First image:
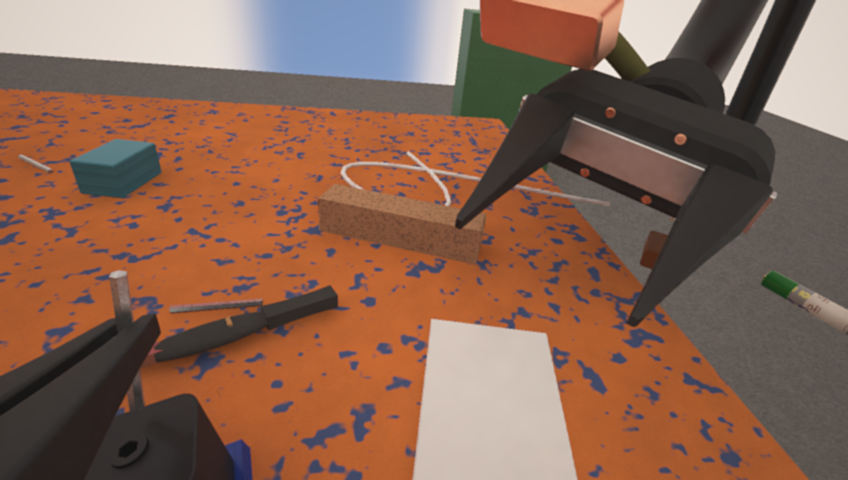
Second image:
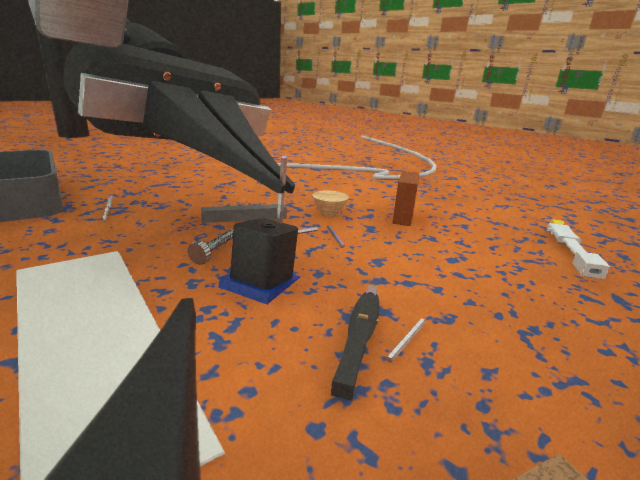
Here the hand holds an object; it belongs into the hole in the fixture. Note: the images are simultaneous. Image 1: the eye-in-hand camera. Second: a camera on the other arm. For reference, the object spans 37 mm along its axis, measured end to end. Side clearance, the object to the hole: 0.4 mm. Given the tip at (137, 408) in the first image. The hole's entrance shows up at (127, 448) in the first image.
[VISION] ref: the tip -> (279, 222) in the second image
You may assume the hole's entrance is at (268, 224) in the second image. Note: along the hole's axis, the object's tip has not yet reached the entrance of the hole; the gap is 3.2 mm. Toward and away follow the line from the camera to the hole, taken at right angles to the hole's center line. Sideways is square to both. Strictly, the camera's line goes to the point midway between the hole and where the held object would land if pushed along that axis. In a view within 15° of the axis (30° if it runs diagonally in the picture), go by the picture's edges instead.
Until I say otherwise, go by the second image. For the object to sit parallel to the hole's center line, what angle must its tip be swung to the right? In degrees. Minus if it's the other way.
-1.9
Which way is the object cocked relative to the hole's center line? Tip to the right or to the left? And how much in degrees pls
Right, 1.9°
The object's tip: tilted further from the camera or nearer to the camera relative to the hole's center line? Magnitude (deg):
Further, 16.7°
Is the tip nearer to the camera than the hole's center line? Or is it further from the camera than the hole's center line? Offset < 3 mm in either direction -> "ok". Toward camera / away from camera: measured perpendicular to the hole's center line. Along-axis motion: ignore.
Nearer
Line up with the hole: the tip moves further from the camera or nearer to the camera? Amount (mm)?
Further, 6.2 mm
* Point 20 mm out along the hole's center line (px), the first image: (83, 395)
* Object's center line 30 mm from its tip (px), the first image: (122, 301)
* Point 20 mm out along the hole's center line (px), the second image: (272, 188)
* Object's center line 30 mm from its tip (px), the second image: (283, 169)
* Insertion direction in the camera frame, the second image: [-0.13, 0.96, 0.26]
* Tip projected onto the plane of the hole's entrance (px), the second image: (278, 228)
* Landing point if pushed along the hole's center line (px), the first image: (143, 415)
